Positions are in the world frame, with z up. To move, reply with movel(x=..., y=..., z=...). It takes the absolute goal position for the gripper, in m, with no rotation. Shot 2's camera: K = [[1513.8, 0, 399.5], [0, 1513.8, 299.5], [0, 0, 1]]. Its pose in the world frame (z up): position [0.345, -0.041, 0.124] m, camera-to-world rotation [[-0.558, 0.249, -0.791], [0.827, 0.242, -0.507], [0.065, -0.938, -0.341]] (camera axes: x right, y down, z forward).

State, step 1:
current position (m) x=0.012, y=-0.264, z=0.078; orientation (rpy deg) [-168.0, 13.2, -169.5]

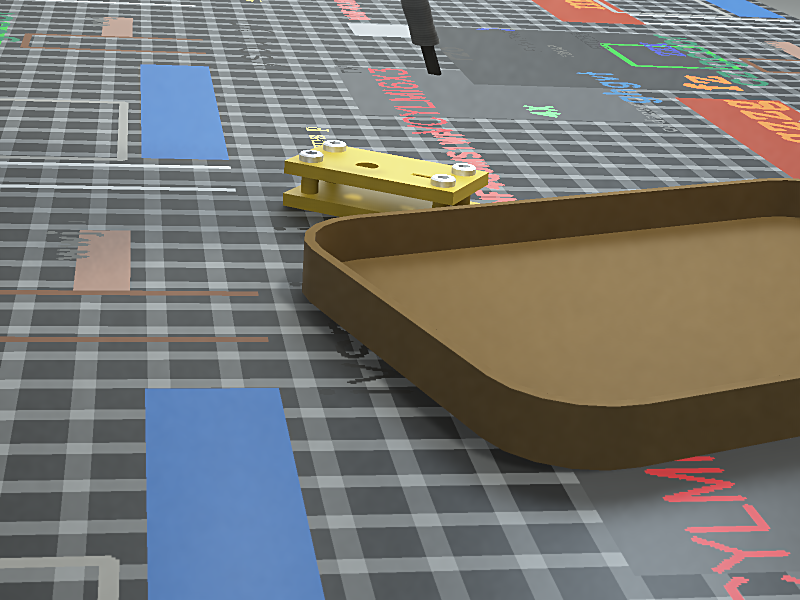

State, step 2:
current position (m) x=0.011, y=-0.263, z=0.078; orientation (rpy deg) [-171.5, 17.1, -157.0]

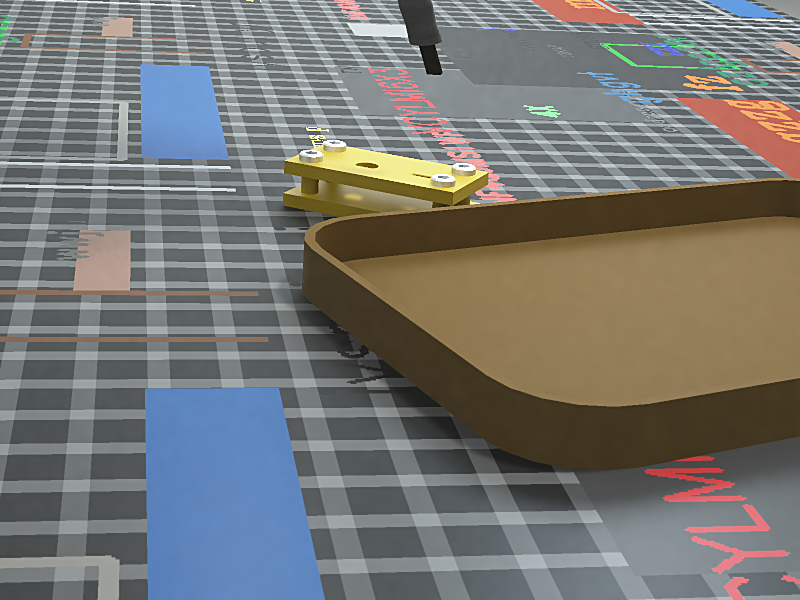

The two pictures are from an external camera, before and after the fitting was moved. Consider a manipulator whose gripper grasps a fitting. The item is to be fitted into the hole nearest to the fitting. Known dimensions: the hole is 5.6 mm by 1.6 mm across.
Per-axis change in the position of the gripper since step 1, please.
x=-0.001, y=0.001, z=0.000

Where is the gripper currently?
x=0.011, y=-0.263, z=0.078

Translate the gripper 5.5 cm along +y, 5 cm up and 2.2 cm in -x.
movel(x=-0.011, y=-0.208, z=0.128)

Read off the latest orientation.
[-171.5, 17.1, -157.0]
